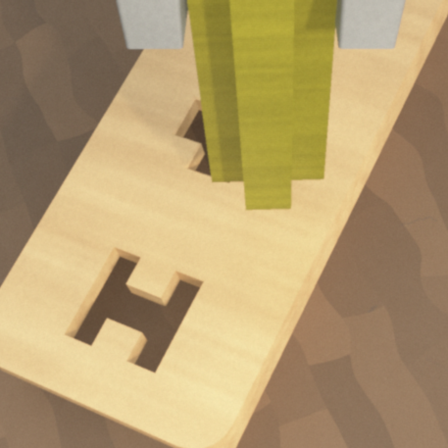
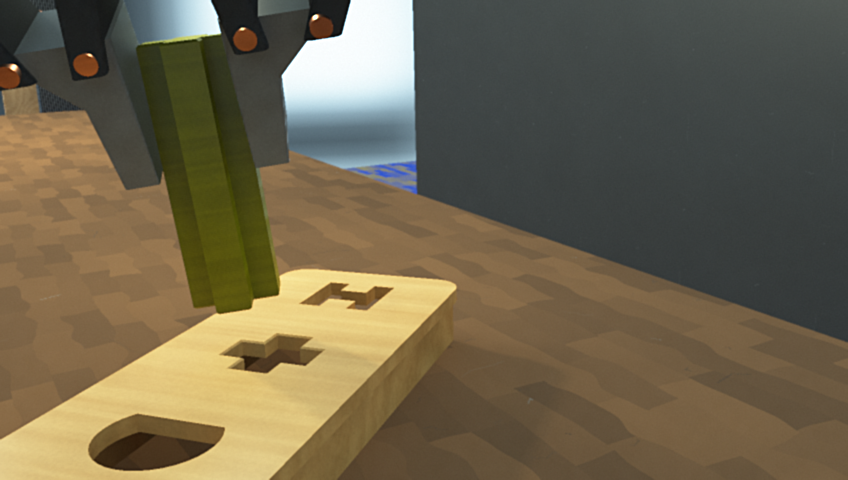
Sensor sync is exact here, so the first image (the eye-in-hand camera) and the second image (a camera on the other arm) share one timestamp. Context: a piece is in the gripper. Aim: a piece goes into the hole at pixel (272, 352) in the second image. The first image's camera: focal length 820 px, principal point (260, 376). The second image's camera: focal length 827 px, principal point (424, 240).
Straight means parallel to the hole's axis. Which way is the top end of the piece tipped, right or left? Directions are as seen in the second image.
It's tipped left.

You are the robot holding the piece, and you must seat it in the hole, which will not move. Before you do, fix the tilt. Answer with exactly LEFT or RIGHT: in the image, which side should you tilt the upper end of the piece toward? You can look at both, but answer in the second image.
RIGHT

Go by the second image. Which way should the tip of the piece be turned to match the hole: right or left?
Left

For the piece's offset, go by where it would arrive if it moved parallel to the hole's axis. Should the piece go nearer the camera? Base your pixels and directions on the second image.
Yes

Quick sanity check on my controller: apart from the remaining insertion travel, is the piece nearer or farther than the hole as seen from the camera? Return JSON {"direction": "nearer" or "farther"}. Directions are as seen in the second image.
{"direction": "farther"}

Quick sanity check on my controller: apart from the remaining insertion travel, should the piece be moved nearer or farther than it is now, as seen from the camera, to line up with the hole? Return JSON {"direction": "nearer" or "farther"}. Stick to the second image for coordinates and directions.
{"direction": "nearer"}

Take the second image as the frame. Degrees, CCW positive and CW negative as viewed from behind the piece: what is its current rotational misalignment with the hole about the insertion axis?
26.6°

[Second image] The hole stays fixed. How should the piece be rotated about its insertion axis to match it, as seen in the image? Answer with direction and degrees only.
clockwise 26.6 degrees

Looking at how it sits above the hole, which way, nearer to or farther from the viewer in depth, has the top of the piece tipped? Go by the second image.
Toward the viewer

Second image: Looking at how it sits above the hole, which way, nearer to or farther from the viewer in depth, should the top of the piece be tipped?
Away from the viewer

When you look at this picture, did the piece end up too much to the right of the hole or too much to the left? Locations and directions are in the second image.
left
